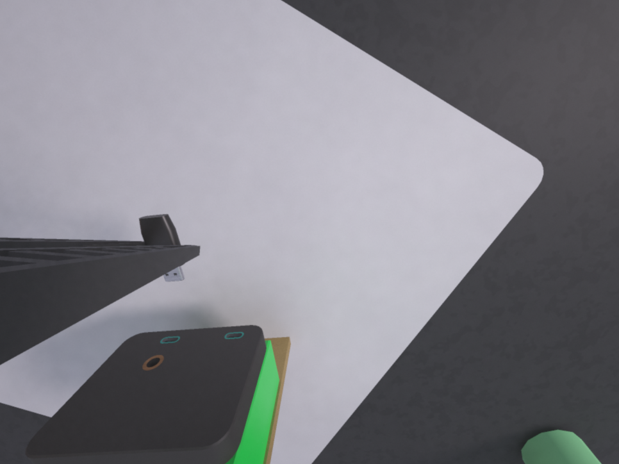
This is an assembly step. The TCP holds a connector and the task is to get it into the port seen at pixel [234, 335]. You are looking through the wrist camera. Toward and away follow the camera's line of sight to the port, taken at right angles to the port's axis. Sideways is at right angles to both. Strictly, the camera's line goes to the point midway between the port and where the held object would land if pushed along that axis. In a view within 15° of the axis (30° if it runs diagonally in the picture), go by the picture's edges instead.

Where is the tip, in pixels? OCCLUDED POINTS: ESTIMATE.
[175, 280]
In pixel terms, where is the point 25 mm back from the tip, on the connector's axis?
[156, 223]
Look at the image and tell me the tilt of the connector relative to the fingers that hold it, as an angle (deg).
70°
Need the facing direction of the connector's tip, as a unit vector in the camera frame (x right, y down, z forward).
[0.10, 0.94, 0.34]
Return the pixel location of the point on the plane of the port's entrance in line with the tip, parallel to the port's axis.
[205, 363]
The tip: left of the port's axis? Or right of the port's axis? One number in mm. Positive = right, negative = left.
-17
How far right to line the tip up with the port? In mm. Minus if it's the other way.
+17
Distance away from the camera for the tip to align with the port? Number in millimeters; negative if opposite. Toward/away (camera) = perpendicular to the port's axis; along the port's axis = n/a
+11
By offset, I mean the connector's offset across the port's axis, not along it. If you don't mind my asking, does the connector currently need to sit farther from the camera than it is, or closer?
farther
